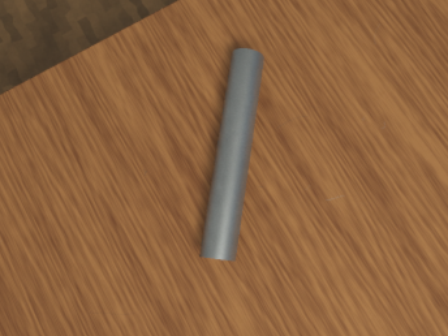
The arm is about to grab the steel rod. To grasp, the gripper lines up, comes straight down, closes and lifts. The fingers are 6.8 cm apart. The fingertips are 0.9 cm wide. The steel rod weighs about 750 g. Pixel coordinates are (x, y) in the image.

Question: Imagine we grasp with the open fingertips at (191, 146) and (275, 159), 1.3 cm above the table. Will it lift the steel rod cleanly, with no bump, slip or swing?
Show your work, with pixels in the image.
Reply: Way in: clear.
The fingers overlap it by 1.4 cm from their tips.
Width at the pads: 2.6 cm
Once gripped, the pads press on it head-on.
Weight: about 750 g
Center of mass: (233, 152), 0.1 cm horizontally from the middle of where it's gripped
The pads can hold that.
Answer: Yes
